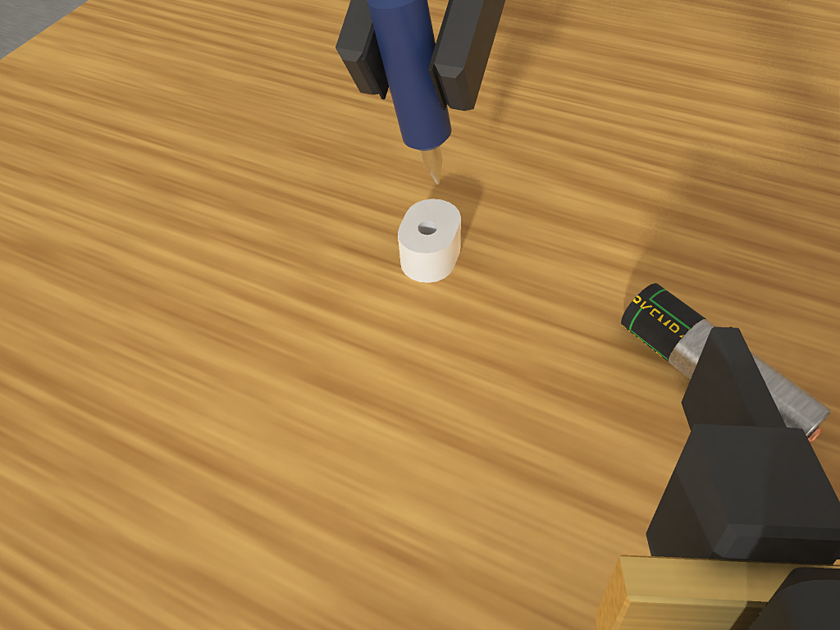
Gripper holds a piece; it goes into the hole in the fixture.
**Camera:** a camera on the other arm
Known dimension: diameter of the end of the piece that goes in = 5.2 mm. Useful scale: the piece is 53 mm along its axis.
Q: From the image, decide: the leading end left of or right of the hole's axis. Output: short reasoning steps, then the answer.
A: Leading end at (438, 183), hole at (427, 227)
Gap along the axis ≈ 17.4 mm
Pushed straight in, it lands at (439, 230)
Its miss has a component of 11.7 px right
Scale that way ≈ 3.51 px/mm
Offset = 11.7 / 3.51 = 3.3 mm
Final answer: right
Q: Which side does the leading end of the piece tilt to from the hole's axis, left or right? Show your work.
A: Leading end at (438, 183)
30 mm back along its center line: (415, 82)
If it were straight, that would be at (435, 82)
The difference has a component of 19.6 px left
At about 4.36 px/mm, that's 19.6 / 4.36 = 4.5 mm
Its upper end leans asin(4.5 / 30) = 9° that way, so its leading end points right
Final answer: right
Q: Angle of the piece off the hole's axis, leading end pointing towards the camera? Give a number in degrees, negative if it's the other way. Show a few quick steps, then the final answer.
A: If it were straight, the piece would be seen about 49° from end-on
It's seen about 52° from end-on
Its upper end leans 52 - 49 = 3° farther from the camera, so its leading end points closer to the camera
Final answer: 3
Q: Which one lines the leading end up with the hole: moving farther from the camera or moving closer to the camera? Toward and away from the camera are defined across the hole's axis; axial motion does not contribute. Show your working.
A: Leading end at (438, 183), hole at (427, 227)
Gap along the axis ≈ 17.4 mm
Pushed straight in, it lands at (439, 230)
Its miss has a component of 3.1 px closer to the camera
Scale that way ≈ 2.5 px/mm
Offset = 3.1 / 2.5 = 1.2 mm
Final answer: farther
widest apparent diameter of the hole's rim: 20 px
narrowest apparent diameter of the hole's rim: 14 px
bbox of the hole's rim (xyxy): [417, 220, 437, 234]
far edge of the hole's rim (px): (427, 220)
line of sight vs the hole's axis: 45°
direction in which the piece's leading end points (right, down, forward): [0.19, 0.63, 0.75]
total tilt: 9°
